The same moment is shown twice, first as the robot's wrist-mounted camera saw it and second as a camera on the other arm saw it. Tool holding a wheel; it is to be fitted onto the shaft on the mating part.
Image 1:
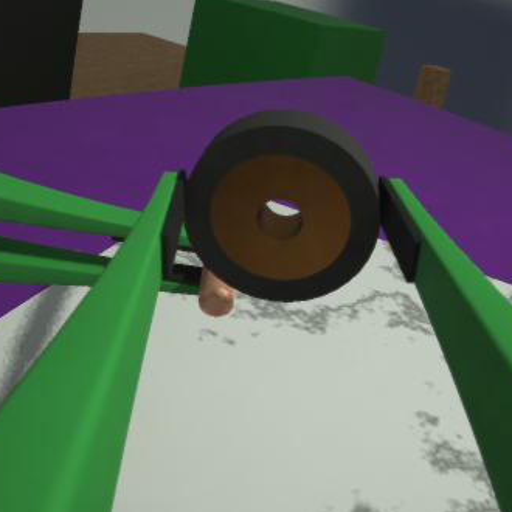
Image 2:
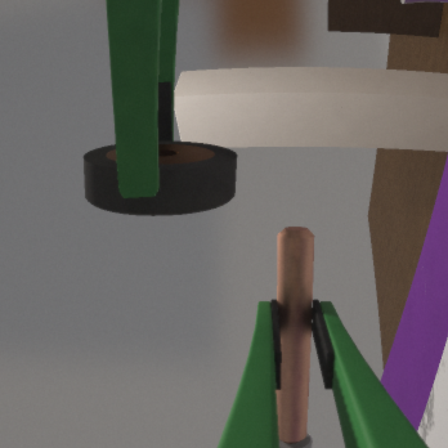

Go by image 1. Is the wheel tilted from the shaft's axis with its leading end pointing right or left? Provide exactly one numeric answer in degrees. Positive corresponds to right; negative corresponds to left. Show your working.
Leading end at (285, 196)
10 mm back along its center line: (280, 219)
If it were straight, that would be at (289, 217)
The difference has a component of 9.1 px left
At about 5.19 px/mm, that's 9.1 / 5.19 = 1.8 mm
Its rear end leans asin(1.8 / 10) = 10° that way, so its leading end points right
Final answer: 10

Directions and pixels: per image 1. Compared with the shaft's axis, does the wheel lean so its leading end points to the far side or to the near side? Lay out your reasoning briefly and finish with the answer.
Leading end at (285, 196)
10 mm back along its center line: (280, 219)
If it were straight, that would be at (289, 217)
The difference has a component of 1.9 px to the far side
At about 4.69 px/mm, that's 1.9 / 4.69 = 0.4 mm
Its rear end leans asin(0.4 / 10) = 2° that way, so its leading end points to the near side
Final answer: near side

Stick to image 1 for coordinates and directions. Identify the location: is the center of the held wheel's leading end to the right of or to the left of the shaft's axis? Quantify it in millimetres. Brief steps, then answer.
Leading end at (285, 196), shaft at (215, 306)
Gap along the axis ≈ 7.4 mm
Pushed straight on, it lands at (283, 182)
Its miss has a component of 70.4 px right
Scale that way ≈ 4.37 px/mm
Offset = 70.4 / 4.37 = 16.1 mm
Final answer: right, 16.1 mm

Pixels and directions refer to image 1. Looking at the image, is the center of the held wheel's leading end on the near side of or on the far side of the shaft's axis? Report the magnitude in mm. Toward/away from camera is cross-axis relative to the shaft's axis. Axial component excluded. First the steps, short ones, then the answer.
Image 1: leading end at (285, 196), shaft at (215, 306)
Image 2: leading end at (160, 193), shaft at (296, 228)
Let g be the gap along the axis, d the offset away from image 1's camera, and s the offset to the right in image 1
s ≈ 16.1 mm
In image 1 it looks -23.4 mm out along the axis: 0.56 g + 0.82 d - 0.08 s = -23.4
In image 2 it looks 8.7 mm out along the axis: 0.99 g + 0.04 d + 0.16 s = 8.7
Solving: g = 7.5 mm, d = -32.1 mm
Final answer: near side, 32.1 mm
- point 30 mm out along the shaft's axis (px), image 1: (210, 388)
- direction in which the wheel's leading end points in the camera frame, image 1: [0.18, -0.42, 0.89]
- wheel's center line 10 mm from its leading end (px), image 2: (160, 155)
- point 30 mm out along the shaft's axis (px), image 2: (297, 99)
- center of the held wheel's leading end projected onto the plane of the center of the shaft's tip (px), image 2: (161, 222)

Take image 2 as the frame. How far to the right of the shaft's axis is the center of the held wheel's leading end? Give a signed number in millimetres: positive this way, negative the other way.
-33.0

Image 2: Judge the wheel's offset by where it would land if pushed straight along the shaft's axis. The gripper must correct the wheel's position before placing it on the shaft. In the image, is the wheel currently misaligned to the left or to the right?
To the left

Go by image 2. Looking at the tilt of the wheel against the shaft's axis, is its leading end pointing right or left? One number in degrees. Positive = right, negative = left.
-3

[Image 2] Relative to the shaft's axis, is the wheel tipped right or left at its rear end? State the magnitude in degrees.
right, 3°

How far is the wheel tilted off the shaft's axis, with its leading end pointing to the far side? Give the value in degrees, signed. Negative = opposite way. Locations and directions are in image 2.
10

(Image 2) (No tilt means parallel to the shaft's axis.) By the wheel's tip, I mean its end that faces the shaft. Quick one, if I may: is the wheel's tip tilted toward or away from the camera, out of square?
Away
